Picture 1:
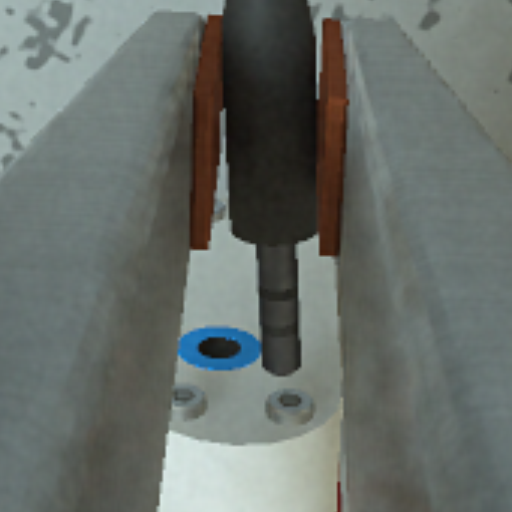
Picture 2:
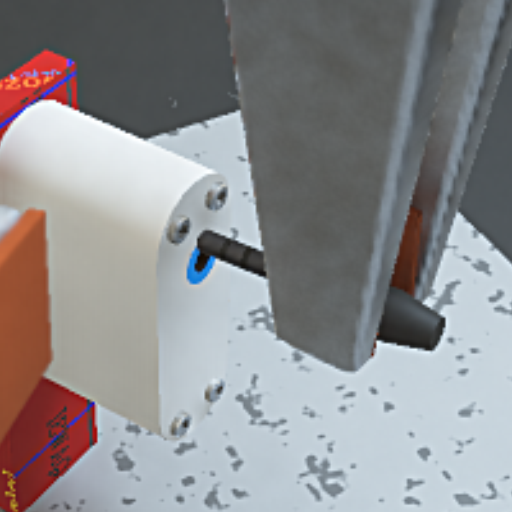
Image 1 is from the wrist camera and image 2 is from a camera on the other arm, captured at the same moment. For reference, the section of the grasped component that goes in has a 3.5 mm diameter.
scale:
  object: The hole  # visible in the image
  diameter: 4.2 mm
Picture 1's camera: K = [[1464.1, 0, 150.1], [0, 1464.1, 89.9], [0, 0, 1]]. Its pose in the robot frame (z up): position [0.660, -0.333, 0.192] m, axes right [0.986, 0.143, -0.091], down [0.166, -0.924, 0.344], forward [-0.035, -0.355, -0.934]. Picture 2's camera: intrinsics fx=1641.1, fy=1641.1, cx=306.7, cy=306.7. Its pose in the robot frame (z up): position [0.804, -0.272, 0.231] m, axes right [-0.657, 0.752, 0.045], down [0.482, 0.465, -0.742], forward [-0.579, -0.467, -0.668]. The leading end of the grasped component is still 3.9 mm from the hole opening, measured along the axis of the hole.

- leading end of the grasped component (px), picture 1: (281,369)
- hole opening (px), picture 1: (219,348)
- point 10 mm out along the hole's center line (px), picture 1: (220,254)
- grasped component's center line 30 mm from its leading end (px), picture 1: (267,48)
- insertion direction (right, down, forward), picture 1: [0.00, 0.94, 0.35]
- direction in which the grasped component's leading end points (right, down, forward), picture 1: [0.07, 0.94, 0.34]
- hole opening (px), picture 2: (202,259)
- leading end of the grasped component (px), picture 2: (200,239)
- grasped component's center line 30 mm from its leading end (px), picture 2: (384,312)
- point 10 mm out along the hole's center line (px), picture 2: (256,284)
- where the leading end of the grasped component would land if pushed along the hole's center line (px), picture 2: (179,229)
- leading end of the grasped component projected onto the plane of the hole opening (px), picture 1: (280,407)

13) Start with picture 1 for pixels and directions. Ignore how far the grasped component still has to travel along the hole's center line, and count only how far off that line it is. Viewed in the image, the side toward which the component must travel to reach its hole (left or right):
Left

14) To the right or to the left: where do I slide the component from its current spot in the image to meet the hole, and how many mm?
To the left, 5.8 mm

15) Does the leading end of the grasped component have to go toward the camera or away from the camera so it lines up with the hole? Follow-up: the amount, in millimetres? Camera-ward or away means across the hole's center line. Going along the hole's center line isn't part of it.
away, 10.0 mm

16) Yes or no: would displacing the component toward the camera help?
No

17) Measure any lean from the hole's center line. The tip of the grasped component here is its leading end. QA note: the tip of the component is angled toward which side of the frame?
Right

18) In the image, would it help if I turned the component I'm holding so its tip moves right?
No

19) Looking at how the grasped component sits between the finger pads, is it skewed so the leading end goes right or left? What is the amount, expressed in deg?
right, 4.5°

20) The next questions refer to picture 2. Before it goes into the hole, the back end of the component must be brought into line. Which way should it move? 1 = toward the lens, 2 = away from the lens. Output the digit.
1

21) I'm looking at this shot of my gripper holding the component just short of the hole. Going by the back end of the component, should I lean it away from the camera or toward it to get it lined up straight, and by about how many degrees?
Toward the camera, 2.7°
